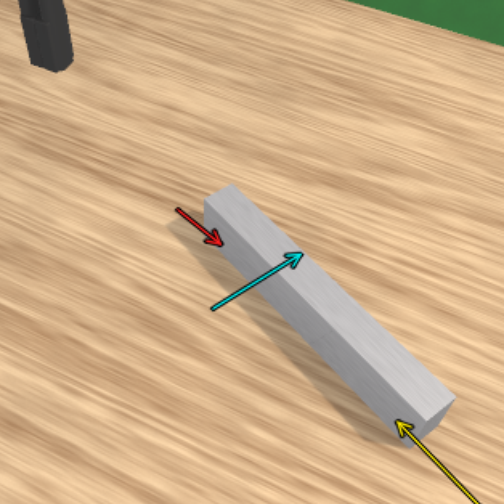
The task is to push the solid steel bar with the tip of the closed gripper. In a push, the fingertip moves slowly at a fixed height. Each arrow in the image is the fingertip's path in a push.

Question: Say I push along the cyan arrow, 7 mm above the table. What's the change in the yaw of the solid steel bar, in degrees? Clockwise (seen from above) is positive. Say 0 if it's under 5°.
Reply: 27
